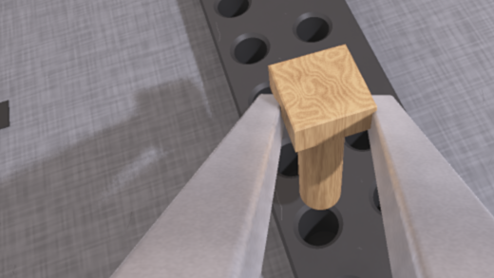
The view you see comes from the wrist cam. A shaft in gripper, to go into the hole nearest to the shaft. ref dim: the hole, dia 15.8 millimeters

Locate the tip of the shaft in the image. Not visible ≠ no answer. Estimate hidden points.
[320, 193]

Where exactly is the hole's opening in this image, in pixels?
[318, 224]

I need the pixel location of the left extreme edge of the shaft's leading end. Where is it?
[305, 196]

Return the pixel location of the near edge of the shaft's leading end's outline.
[323, 206]

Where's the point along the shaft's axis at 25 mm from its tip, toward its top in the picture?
[320, 157]

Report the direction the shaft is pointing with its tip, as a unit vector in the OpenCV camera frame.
[-0.01, 0.61, 0.79]

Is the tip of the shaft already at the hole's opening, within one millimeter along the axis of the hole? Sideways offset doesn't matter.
No

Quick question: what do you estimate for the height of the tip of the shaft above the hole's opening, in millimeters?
22.6

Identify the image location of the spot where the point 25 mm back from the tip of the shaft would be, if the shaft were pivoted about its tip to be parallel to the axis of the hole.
[313, 159]

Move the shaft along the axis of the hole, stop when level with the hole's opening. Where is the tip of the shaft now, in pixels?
[325, 218]

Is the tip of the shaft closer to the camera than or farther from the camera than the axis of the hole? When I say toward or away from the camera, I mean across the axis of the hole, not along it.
Farther

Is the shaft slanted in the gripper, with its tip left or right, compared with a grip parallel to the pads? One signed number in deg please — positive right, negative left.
0

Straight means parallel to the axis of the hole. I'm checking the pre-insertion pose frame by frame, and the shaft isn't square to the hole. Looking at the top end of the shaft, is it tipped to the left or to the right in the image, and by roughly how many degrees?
To the right, about 6°

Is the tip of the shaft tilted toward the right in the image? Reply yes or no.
no
